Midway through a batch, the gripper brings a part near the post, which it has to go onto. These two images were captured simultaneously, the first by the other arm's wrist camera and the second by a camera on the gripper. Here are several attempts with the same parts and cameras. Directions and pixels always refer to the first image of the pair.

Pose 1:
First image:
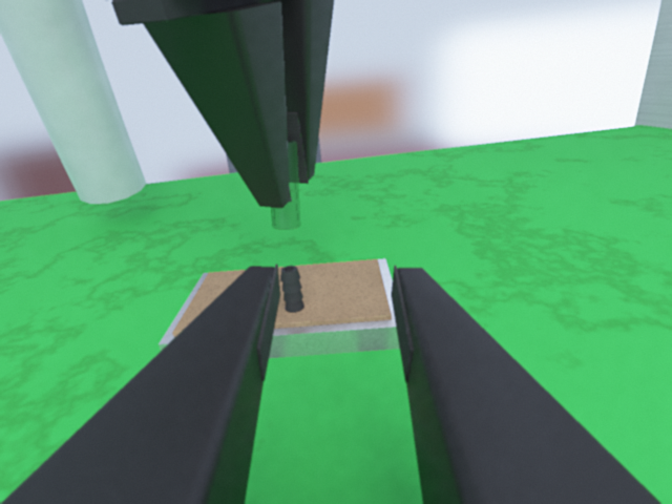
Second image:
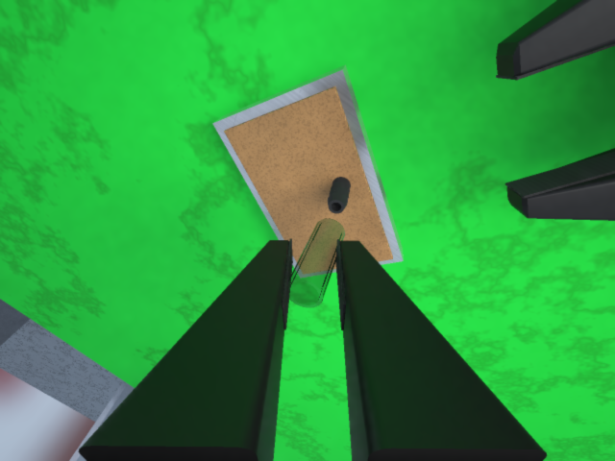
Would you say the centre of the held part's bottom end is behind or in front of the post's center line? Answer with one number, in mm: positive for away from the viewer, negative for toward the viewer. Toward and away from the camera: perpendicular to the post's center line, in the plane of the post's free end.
-1.2

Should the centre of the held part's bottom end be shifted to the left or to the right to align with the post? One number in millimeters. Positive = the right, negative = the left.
-1.7
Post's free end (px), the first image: (289, 268)
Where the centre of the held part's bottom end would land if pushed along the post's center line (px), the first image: (292, 269)

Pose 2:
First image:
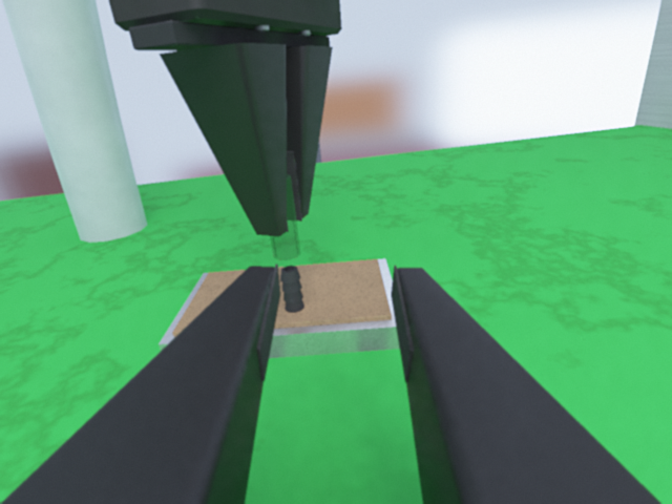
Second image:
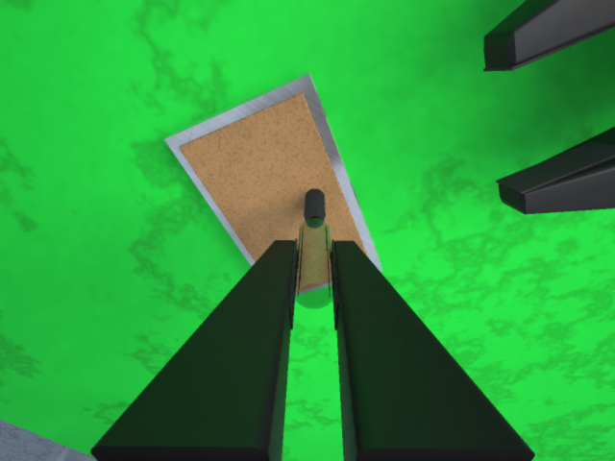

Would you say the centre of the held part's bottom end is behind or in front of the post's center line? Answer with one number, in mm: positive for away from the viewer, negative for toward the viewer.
0.0

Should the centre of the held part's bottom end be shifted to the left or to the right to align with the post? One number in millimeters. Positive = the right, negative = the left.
0.0
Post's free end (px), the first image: (289, 268)
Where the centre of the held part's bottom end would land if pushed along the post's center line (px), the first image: (289, 268)

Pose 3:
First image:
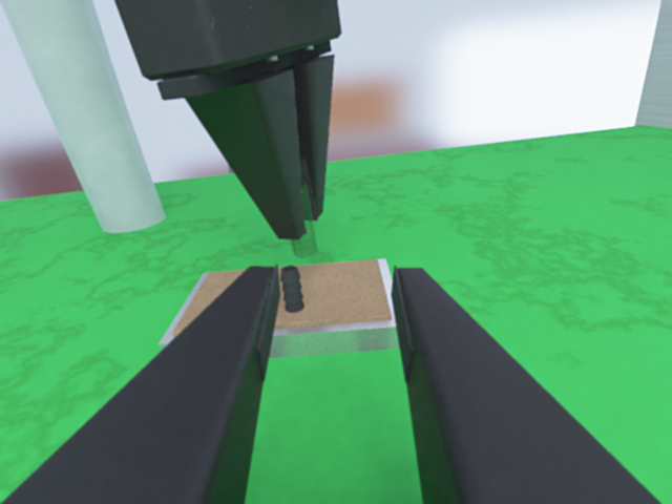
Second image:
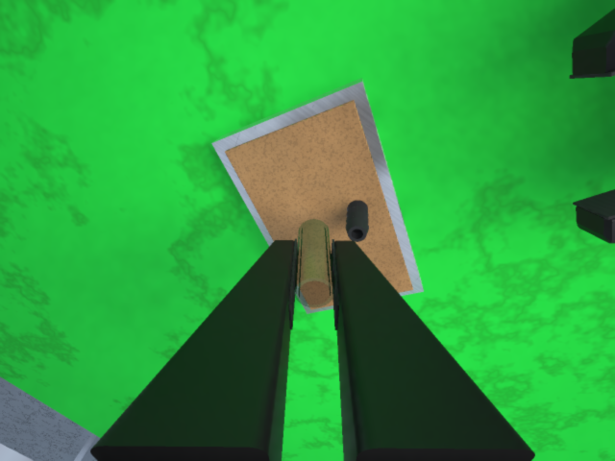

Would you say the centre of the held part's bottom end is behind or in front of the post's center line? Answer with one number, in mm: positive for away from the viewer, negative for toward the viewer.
16.7

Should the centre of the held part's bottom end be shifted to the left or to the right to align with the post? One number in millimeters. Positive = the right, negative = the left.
-9.8
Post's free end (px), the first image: (289, 268)
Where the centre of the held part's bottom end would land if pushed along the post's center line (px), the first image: (305, 253)
